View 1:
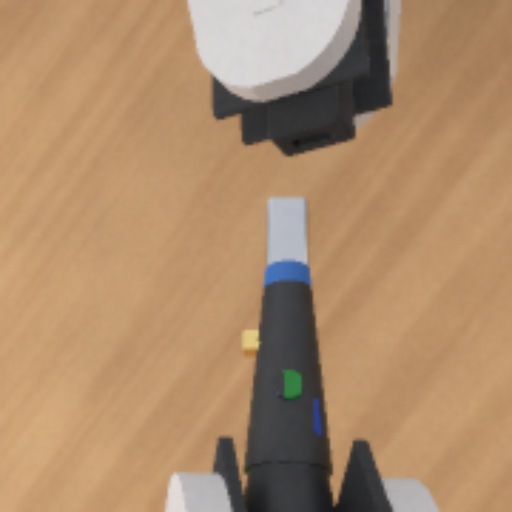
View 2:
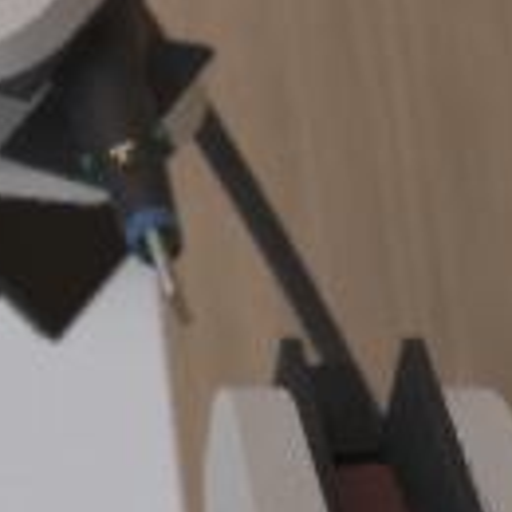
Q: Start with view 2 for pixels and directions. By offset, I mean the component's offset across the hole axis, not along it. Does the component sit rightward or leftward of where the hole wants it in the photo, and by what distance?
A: Leftward, 6.3 mm
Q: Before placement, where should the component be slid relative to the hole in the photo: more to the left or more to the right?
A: It should be slid more to the right.
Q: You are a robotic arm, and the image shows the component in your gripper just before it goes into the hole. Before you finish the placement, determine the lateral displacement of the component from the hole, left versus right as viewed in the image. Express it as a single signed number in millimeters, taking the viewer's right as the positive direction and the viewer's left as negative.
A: -6.3 mm
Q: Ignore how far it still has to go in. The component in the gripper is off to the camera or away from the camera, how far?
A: To the camera, 2.3 mm.
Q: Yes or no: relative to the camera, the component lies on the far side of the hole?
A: No
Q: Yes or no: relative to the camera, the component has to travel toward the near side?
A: No
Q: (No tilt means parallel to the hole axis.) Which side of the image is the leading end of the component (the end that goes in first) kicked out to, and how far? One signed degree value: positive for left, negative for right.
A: -3°
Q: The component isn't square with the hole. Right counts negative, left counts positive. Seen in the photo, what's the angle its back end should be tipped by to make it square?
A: -3°
